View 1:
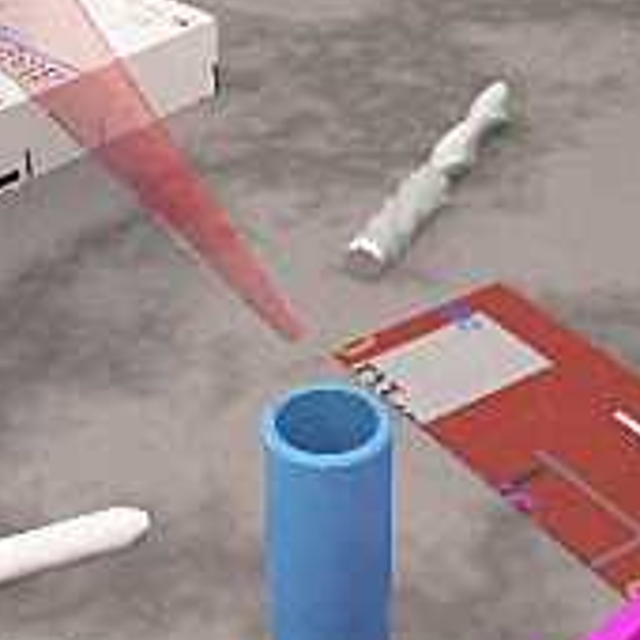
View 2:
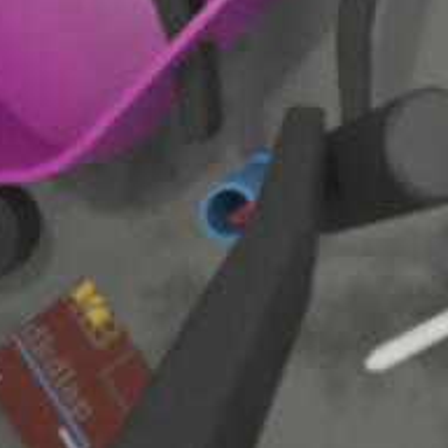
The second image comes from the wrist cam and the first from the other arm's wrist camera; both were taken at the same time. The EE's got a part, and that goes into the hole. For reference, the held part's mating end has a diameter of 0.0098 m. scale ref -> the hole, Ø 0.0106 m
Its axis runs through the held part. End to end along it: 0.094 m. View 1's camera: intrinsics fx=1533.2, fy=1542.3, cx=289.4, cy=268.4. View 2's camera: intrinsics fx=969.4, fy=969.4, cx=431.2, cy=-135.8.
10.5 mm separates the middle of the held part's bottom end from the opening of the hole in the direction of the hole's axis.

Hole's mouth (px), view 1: (327, 421)
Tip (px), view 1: (293, 335)
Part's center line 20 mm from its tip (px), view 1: (182, 203)
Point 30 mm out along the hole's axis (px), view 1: (323, 155)
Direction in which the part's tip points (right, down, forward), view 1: [0.49, 0.61, 0.62]
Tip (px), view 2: (234, 218)
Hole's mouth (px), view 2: (228, 212)
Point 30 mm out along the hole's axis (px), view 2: (201, 234)
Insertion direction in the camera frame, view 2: [-0.03, 0.20, 0.98]
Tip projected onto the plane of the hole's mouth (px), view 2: (242, 211)
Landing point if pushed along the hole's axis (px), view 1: (296, 421)
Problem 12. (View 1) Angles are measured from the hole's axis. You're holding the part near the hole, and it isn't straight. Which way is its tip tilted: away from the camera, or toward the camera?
away
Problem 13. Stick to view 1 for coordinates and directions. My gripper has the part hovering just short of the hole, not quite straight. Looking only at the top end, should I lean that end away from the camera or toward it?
Away from the camera.
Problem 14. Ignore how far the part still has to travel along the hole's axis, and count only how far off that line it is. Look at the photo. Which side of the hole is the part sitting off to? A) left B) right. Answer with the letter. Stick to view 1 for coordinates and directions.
A
